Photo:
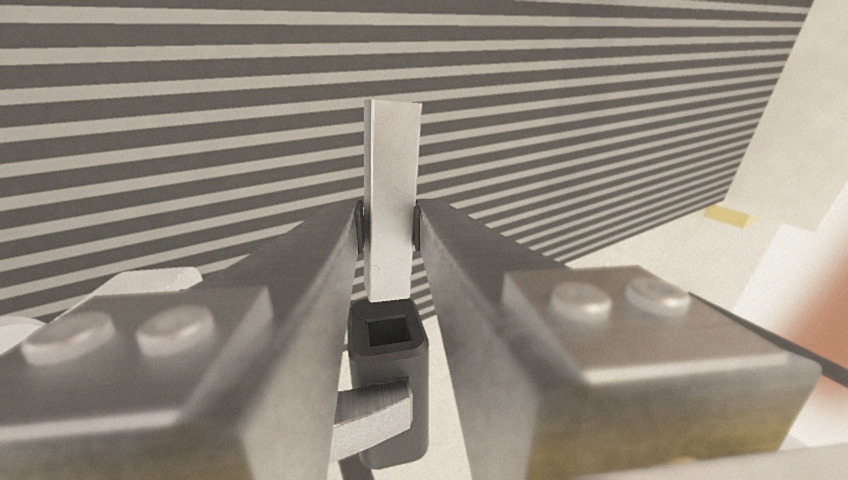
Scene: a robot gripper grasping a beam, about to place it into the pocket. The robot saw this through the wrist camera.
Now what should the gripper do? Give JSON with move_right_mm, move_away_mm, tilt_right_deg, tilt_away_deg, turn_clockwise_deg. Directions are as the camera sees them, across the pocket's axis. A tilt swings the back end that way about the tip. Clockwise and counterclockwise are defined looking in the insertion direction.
{"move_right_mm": 0.2, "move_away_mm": -3.8, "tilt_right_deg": -4, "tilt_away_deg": 1, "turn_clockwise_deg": 5}

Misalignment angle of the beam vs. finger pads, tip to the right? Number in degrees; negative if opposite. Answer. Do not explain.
-4.1

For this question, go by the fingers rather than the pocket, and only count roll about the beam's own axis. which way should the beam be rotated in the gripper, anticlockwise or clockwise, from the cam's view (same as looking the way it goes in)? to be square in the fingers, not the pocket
clockwise

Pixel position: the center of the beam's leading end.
(386, 289)

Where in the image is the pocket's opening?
(388, 329)

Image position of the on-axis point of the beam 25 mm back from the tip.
(388, 228)

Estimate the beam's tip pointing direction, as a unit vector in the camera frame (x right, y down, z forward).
[-0.07, 0.92, 0.38]

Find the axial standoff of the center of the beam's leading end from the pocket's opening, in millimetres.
15.5

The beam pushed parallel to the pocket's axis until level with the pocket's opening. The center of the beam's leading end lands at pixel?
(387, 323)

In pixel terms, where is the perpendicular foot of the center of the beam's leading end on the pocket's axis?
(386, 294)

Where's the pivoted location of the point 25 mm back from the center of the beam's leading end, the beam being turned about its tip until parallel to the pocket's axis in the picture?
(382, 227)
